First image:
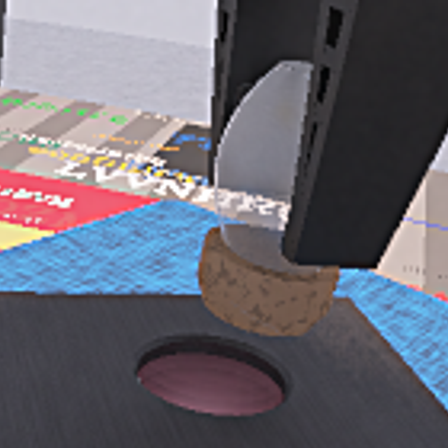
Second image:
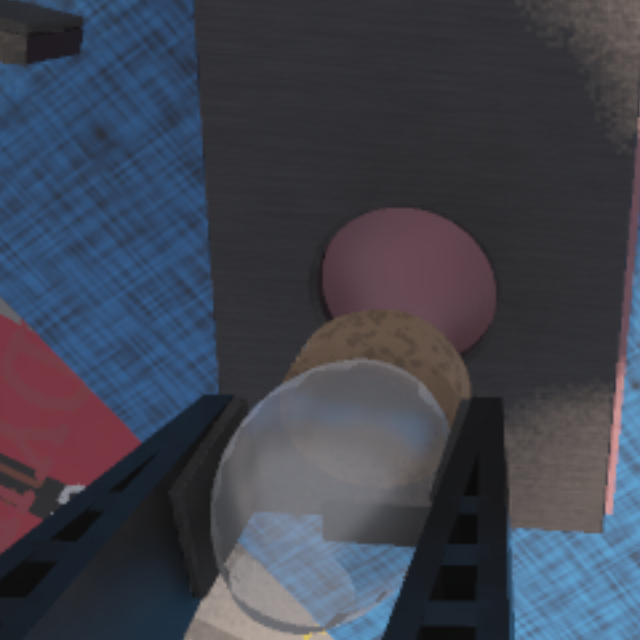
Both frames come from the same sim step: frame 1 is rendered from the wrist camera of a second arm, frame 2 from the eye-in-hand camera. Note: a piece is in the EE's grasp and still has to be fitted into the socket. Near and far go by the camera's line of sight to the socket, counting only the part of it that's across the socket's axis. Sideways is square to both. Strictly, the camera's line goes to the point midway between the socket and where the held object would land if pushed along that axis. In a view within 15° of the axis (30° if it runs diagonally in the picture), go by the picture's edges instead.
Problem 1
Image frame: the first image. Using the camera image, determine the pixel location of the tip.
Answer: (257, 309)

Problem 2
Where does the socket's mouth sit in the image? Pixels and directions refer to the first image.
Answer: (213, 371)

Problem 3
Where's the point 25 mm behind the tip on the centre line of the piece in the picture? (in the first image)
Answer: (293, 175)

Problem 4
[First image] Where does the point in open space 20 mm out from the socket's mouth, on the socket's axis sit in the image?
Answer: (230, 268)

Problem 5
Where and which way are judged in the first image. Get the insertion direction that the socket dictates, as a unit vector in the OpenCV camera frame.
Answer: [-0.10, 0.89, 0.45]

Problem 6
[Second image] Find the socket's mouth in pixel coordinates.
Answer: (405, 294)

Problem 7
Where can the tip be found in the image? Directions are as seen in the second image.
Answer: (391, 370)

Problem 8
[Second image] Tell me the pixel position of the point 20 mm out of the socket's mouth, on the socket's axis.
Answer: (373, 353)

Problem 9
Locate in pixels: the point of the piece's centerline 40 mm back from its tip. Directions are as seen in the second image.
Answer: (301, 568)

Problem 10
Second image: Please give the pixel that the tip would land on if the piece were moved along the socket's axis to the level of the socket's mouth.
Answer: (409, 334)

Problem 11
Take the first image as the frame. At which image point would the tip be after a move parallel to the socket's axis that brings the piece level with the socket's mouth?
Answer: (246, 369)

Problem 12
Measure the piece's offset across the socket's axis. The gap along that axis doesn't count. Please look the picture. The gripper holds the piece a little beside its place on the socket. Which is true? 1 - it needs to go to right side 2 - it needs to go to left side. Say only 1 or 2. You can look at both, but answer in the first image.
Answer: 2

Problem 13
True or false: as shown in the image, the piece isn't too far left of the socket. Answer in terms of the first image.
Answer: True

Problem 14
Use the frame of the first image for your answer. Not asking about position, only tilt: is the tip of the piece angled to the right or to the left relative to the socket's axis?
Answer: Left

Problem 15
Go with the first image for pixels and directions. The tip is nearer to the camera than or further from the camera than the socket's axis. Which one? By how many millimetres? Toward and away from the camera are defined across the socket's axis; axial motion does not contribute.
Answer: Further, 3.0 mm

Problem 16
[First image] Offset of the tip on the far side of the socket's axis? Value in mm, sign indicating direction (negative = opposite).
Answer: 3.0

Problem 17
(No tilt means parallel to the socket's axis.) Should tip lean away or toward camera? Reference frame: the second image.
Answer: away

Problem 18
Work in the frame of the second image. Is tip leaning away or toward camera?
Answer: toward
